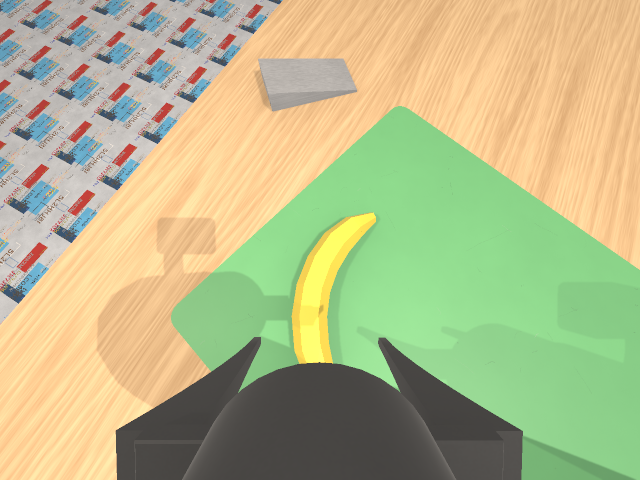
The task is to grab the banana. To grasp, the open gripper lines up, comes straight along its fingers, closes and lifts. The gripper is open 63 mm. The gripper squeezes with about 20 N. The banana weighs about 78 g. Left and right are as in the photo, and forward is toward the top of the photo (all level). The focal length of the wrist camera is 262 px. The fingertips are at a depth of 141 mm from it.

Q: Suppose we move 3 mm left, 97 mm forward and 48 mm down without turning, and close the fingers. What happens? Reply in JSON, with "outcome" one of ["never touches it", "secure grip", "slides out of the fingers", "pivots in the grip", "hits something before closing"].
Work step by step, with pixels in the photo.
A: Open fingertips: [277, 211] and [353, 211]
Their height above the table: 46 mm
Way in: clear.
Between the pads: nothing. They close 56 mm to the side of it.
Answer: {"outcome": "never touches it"}

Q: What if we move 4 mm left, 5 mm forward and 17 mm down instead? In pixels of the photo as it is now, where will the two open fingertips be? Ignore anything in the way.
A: [261, 330] and [365, 331]

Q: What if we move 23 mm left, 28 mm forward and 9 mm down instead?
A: [228, 290] and [333, 290]

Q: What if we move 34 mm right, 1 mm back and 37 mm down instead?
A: [323, 338] and [417, 338]

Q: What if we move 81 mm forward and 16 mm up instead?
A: [264, 190] and [374, 190]

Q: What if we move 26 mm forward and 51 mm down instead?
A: [277, 299] and [361, 299]

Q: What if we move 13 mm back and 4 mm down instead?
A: [260, 366] and [378, 367]
